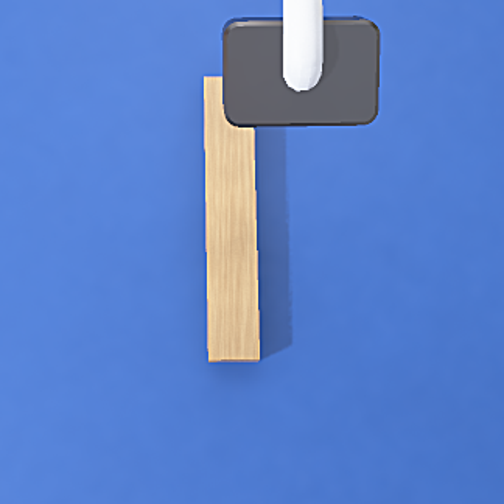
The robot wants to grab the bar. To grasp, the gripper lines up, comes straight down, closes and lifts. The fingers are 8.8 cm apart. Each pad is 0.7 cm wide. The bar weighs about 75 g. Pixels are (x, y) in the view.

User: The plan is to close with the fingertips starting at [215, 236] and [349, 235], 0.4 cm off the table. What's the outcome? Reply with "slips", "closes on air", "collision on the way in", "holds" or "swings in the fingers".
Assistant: collision on the way in
